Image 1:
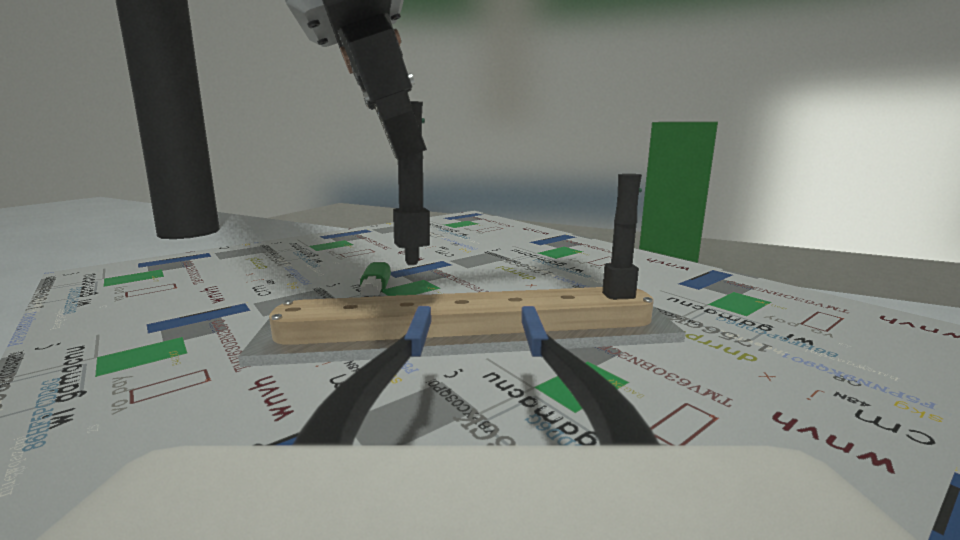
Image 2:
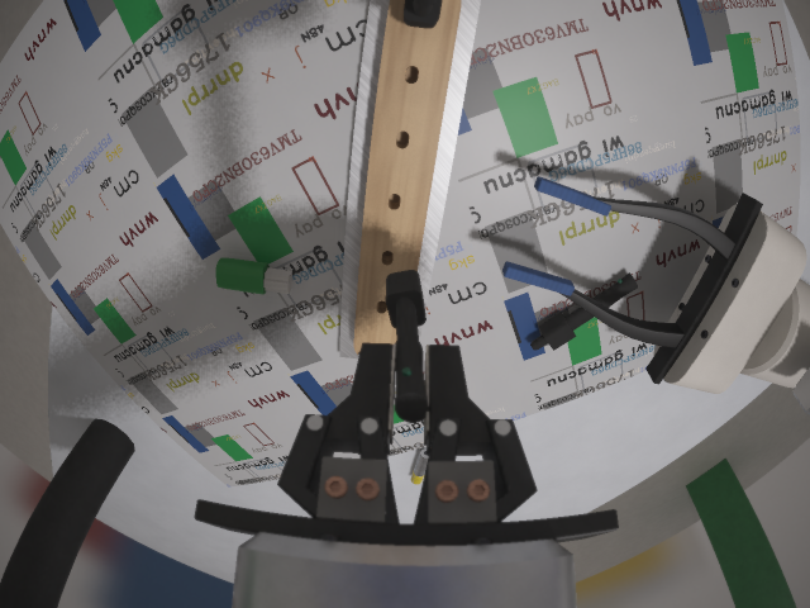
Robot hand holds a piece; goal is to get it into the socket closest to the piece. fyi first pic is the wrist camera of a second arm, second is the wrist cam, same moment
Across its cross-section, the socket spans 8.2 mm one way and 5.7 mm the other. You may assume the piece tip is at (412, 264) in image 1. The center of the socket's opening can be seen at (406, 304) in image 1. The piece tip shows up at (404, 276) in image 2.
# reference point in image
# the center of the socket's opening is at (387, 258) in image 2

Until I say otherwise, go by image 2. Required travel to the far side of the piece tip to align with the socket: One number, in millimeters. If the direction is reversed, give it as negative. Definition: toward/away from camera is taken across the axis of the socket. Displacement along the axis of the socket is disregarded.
4
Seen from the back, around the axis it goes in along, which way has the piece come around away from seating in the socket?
Counterclockwise
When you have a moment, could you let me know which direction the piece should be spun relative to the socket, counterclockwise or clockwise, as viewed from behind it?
Clockwise
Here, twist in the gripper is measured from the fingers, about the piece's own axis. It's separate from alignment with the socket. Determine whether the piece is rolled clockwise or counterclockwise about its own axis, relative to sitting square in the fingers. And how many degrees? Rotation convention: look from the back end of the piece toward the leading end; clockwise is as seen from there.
Counterclockwise, 11 degrees
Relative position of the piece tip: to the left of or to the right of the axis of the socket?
Right
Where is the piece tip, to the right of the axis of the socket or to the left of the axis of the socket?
Right
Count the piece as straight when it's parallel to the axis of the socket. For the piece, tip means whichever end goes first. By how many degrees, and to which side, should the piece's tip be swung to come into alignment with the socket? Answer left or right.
2 degrees, right
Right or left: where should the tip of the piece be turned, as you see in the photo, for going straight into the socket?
right
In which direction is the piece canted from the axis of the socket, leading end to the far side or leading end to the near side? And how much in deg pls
Far side, 2 degrees
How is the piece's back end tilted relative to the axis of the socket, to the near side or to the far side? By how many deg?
Near side, 2 degrees
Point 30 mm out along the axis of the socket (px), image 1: (403, 251)
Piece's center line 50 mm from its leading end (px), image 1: (410, 166)
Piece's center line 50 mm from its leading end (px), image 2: (408, 344)
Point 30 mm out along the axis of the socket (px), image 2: (384, 288)
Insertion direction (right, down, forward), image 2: [-0.02, -0.55, 0.84]
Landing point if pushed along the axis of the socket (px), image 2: (404, 252)
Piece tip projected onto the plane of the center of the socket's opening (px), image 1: (414, 309)
